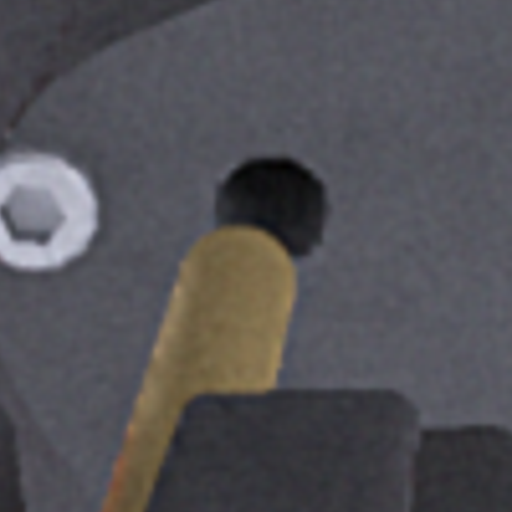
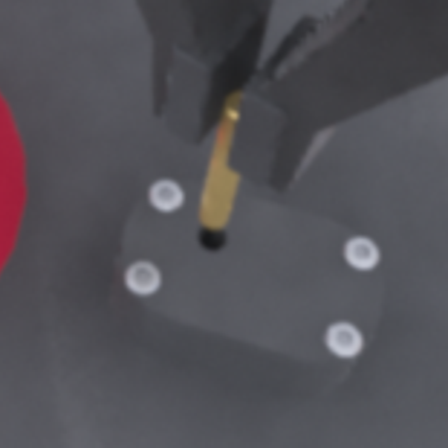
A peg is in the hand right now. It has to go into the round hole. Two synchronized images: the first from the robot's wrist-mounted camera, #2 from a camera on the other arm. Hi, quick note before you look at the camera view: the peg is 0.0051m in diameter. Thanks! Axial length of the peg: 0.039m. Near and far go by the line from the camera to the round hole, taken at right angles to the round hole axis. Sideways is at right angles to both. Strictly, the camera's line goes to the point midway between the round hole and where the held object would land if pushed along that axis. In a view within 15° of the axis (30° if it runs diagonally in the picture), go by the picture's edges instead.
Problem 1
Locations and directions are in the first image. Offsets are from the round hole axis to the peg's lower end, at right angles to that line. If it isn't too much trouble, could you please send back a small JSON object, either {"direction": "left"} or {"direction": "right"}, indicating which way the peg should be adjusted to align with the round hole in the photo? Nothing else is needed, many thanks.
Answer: {"direction": "right"}
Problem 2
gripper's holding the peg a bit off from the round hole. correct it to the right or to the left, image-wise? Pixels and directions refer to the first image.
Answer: to the right
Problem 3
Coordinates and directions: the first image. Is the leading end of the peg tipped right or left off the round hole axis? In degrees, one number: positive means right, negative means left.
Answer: 2
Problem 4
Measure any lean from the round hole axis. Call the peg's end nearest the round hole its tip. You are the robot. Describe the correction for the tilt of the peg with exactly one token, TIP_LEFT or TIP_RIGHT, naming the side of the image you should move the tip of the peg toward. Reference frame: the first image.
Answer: TIP_LEFT
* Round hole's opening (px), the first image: (271, 210)
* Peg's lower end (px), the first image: (239, 277)
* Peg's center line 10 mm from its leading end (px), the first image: (211, 375)
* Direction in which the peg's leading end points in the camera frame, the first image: [-0.10, -0.41, 0.91]
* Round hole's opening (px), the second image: (212, 237)
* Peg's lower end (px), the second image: (213, 216)
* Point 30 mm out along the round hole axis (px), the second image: (238, 160)
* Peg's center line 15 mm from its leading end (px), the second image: (223, 176)
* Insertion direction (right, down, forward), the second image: [0.03, 0.54, 0.84]
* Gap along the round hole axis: 7.5 mm
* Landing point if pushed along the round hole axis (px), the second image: (207, 234)
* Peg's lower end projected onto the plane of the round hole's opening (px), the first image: (251, 214)
